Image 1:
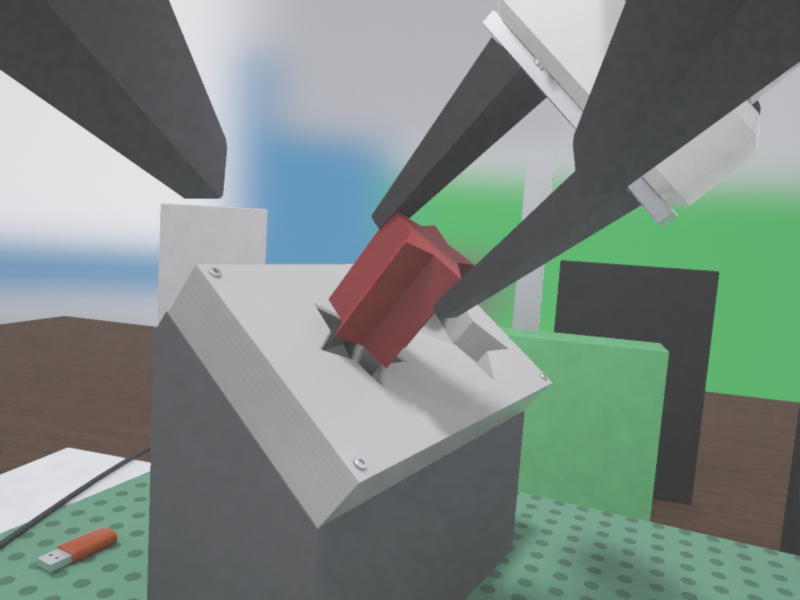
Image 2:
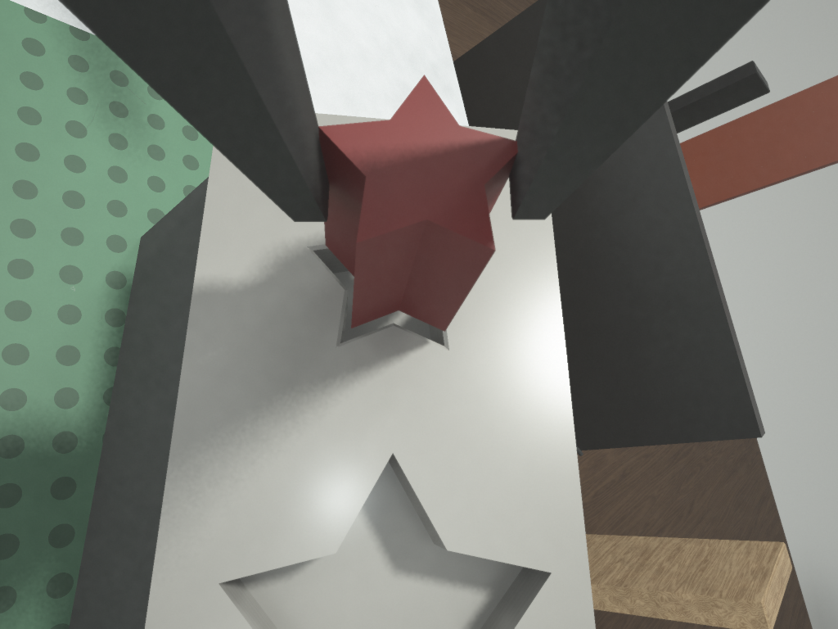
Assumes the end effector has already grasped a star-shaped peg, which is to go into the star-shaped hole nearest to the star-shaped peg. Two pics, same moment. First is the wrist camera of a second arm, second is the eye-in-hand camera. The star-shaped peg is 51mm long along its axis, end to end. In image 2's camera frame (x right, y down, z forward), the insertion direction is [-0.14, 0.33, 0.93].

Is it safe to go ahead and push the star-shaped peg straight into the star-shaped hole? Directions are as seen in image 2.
Yes. It's lined up and straight, so guide it straight in.
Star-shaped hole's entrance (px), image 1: (359, 342)
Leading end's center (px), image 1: (365, 331)
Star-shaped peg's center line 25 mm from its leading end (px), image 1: (398, 290)
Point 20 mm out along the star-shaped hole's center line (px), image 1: (384, 309)
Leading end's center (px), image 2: (398, 270)
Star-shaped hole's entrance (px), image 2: (393, 277)
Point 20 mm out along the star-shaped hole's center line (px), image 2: (401, 246)
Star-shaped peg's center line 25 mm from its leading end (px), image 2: (409, 228)
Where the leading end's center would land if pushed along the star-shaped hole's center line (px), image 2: (396, 278)
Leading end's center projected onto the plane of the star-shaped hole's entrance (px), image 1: (358, 340)
